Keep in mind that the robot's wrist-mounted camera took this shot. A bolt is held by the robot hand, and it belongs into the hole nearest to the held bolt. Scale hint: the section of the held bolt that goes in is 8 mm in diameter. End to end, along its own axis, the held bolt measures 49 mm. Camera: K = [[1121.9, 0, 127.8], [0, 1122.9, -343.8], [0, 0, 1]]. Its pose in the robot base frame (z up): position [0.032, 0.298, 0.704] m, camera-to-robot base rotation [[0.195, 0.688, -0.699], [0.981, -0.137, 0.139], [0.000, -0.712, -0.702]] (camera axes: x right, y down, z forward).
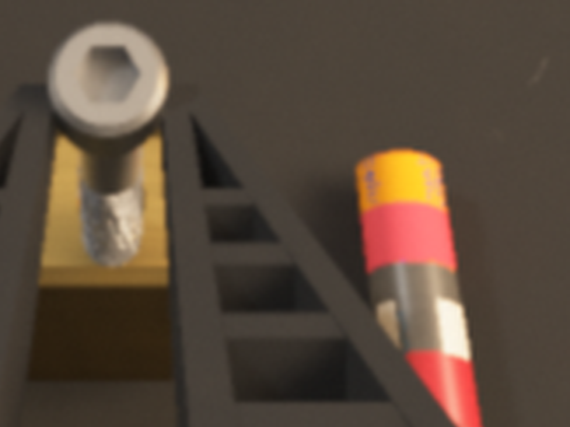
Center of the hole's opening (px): (111, 199)
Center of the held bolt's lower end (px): (112, 236)
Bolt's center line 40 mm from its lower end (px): (108, 109)
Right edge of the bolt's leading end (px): (140, 235)
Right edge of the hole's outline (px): (145, 197)
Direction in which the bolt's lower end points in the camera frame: [0.00, 0.71, 0.70]
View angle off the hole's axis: 20°
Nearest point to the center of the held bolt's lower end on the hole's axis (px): (111, 198)
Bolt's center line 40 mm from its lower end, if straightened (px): (108, 109)
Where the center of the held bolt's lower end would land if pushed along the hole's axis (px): (112, 237)
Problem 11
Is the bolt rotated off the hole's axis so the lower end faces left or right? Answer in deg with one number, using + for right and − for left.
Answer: 0
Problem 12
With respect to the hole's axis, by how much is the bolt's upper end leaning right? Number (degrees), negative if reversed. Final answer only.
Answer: 0
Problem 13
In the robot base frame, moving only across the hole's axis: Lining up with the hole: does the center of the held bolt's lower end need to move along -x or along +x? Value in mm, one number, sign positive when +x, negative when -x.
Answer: -4.8
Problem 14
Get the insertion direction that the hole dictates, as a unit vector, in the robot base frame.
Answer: [0.00, 0.00, -1.00]
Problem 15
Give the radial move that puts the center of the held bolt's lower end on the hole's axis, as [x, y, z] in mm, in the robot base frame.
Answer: [-4.8, 0.8, 0.0]
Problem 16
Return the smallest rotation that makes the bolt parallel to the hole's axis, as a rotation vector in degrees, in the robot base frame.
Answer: [0, 0, 0]
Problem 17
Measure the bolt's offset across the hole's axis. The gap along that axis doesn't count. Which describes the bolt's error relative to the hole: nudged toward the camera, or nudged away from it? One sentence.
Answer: It's nudged toward the camera.
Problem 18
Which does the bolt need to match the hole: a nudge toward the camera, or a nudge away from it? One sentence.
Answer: It needs a nudge away from the camera.
